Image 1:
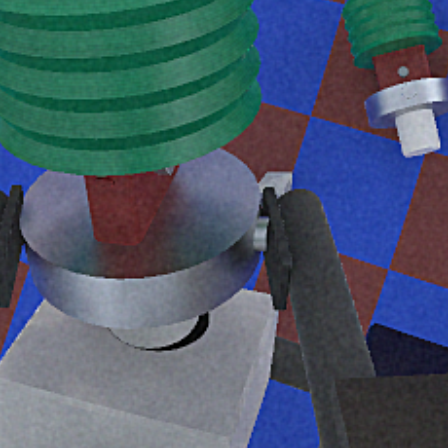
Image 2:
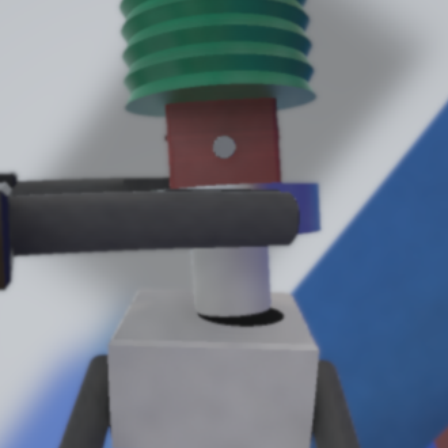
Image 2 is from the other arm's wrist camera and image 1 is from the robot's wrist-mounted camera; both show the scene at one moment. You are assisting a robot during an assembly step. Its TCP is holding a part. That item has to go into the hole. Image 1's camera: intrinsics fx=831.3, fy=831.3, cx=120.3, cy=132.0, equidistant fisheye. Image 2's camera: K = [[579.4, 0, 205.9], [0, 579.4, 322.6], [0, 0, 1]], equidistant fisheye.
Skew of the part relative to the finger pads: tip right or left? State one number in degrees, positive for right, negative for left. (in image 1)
6
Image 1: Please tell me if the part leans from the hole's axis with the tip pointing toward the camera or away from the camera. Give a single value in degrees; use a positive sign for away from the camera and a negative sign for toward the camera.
3
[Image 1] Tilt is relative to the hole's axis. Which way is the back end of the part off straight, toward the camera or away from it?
Toward the camera, by 3°.
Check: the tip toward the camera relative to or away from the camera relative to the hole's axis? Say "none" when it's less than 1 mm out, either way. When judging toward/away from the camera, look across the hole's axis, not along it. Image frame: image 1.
Toward
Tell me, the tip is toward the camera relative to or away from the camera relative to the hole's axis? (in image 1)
Toward
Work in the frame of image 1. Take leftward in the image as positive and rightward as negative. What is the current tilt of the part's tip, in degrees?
-6°
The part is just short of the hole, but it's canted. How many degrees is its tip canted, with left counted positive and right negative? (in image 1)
-6°
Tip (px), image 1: (153, 317)
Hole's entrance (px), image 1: (157, 316)
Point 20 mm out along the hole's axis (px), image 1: (159, 232)
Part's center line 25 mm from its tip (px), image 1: (140, 213)
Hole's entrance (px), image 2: (241, 314)
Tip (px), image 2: (233, 308)
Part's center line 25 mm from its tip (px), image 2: (226, 200)
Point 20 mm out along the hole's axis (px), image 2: (244, 228)
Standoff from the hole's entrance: 1.2 mm
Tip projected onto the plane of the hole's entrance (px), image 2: (233, 313)
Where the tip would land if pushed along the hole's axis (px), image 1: (153, 321)
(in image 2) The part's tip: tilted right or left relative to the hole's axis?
Right
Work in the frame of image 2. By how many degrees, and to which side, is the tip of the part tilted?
5° to the right
